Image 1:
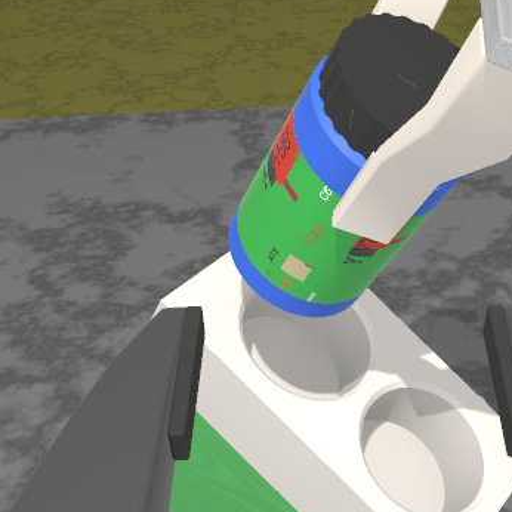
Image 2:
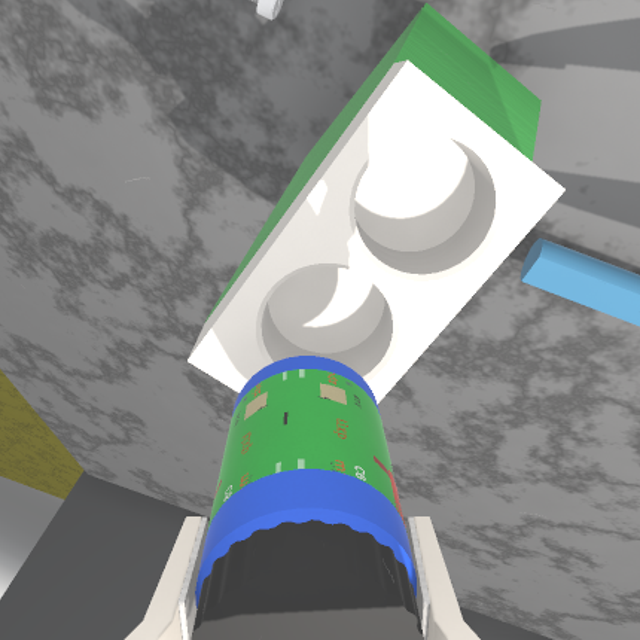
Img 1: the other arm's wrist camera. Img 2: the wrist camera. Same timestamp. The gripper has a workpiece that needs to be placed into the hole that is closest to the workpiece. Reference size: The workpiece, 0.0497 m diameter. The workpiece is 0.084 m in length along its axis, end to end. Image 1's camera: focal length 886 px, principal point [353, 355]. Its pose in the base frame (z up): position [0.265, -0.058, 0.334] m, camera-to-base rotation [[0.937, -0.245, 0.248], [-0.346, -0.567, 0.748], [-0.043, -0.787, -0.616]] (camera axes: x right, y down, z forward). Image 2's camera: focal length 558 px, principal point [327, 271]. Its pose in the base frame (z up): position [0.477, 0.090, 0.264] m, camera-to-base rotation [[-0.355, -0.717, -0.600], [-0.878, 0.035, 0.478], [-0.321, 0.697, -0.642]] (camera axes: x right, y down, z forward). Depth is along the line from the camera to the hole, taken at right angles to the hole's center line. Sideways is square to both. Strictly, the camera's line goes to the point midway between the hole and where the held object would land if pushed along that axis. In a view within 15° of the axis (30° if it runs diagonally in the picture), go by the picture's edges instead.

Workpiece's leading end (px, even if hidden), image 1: [297, 255]
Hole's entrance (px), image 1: [310, 333]
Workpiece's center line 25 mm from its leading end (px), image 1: [327, 212]
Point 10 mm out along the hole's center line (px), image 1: [321, 319]
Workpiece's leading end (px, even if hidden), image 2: [306, 417]
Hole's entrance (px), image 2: [327, 331]
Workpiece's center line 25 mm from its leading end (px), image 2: [306, 465]
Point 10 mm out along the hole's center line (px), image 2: [327, 342]
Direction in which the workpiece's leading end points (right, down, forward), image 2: [-0.04, -0.33, 0.94]
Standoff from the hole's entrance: 30.6 mm
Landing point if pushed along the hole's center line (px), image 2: [308, 373]
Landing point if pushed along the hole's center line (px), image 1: [265, 303]
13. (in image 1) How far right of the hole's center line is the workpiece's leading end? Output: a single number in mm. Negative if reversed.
-19.7
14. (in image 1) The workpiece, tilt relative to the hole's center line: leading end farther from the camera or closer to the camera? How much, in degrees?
1.4° farther
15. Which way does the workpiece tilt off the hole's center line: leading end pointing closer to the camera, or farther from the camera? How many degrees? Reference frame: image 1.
1.4° farther
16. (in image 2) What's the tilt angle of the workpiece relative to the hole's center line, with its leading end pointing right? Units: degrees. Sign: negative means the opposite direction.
-1.5
